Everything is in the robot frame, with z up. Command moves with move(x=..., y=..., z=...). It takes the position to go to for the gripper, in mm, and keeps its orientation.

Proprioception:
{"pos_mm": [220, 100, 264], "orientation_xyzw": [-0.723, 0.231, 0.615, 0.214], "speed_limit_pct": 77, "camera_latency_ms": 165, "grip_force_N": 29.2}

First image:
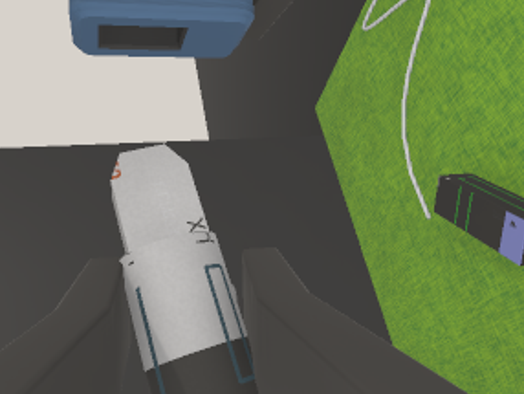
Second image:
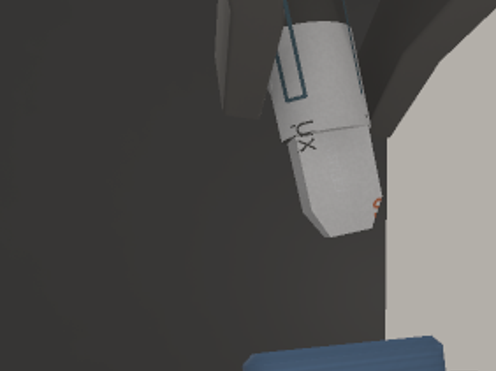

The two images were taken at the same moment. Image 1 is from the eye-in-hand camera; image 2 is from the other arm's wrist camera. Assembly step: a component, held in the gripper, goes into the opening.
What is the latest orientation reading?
[-0.723, 0.231, 0.615, 0.214]
